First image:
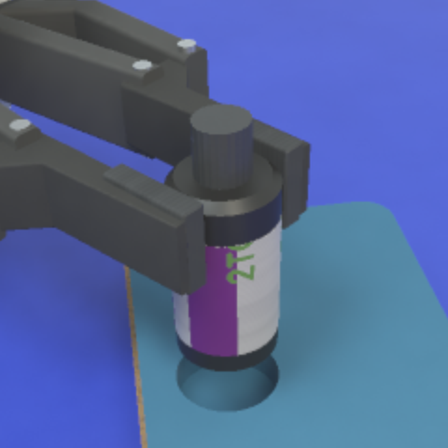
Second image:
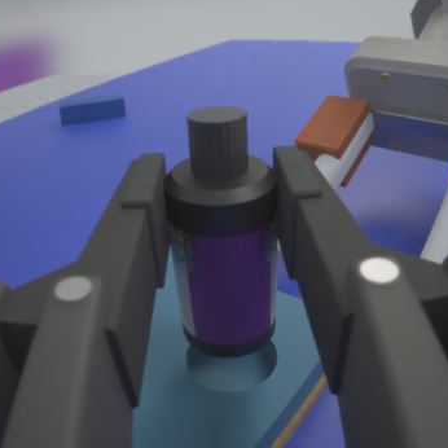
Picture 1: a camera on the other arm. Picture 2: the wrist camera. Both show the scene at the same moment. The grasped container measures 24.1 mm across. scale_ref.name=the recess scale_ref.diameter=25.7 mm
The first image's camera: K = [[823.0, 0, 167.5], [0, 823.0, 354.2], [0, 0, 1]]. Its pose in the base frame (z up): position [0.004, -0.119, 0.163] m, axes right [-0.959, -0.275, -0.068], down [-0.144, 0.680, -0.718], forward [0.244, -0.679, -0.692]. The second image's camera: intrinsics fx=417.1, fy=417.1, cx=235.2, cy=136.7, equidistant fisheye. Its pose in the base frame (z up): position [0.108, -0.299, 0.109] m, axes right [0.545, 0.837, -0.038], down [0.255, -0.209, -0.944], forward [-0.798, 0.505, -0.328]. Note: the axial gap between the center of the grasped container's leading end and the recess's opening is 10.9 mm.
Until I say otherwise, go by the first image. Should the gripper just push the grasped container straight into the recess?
Yes. It's lined up and straight, so guide it straight in.
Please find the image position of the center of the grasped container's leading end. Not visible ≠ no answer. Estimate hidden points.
(227, 342)
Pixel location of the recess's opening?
(227, 373)
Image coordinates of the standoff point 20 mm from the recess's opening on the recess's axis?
(225, 313)
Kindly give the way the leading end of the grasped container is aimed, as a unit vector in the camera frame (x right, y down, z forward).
[0.07, 0.72, 0.69]
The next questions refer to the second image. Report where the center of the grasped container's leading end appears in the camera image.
(229, 329)
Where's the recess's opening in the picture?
(231, 356)
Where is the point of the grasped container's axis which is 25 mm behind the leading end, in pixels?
(224, 254)
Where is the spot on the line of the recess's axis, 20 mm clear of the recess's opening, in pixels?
(227, 305)
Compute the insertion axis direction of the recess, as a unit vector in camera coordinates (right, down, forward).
[0.04, 0.94, 0.33]
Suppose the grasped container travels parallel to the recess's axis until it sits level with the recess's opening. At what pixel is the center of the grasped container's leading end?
(231, 355)
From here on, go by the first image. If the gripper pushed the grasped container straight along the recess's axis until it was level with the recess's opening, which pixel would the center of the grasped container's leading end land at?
(227, 373)
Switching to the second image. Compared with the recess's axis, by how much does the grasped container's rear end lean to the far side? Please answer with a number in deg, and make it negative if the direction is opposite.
0.0
